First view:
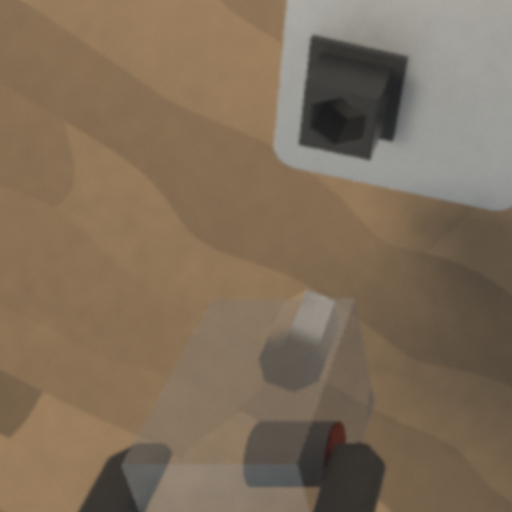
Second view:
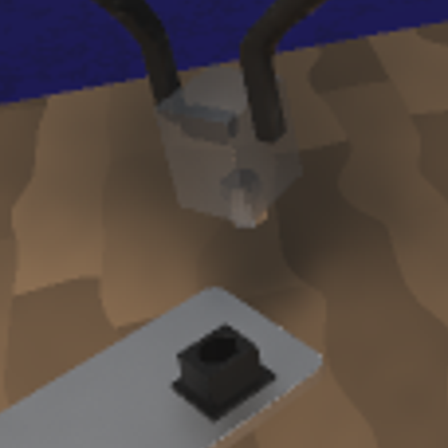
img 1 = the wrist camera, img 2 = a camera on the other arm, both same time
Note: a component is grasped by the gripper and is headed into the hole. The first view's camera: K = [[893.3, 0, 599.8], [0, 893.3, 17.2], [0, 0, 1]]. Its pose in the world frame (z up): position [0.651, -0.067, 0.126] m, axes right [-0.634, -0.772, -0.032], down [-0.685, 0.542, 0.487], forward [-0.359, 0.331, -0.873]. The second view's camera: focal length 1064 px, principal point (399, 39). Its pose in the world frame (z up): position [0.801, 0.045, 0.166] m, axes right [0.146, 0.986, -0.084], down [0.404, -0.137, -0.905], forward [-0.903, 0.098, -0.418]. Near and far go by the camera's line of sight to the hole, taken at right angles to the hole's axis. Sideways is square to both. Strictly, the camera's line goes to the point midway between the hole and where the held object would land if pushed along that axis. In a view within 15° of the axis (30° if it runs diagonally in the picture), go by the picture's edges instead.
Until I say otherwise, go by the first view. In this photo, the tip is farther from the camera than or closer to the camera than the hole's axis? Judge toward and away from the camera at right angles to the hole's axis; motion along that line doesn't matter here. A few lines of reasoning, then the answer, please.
The first view: tip at (312, 311), hole at (337, 122)
The second view: tip at (248, 218), hole at (217, 348)
Let g be the gap along the axis, d the offset away from the first view's camera, and s the offset to the right in the first view
s ≈ 7.8 mm
In the first view it looks 25.7 mm out along the axis: 0.64 g + 0.77 d - 0.03 s = 25.7
In the second view it looks 12.0 mm across the axis (right is positive): 0.96 d - 0.29 s = 12.0
Solving: g = 22.6 mm, d = 14.9 mm
Final answer: farther
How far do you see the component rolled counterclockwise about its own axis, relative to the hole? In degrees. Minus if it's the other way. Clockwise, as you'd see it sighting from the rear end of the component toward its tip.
15
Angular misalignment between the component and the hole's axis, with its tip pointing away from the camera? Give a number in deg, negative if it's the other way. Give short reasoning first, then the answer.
If it were straight, the component would be seen about 50° from end-on
It's seen about 47° from end-on
Its rear end leans 50 - 47 = 3° closer to the camera, so its tip points farther from the camera
Final answer: 3
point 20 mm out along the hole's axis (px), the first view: (295, 208)
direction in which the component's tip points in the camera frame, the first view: [0.01, -0.45, 0.89]
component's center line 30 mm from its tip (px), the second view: (221, 99)
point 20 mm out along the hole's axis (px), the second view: (202, 273)
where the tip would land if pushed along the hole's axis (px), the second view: (262, 302)
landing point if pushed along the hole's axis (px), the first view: (355, 205)
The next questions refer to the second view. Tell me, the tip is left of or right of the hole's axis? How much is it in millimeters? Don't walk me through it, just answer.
right, 11.6 mm
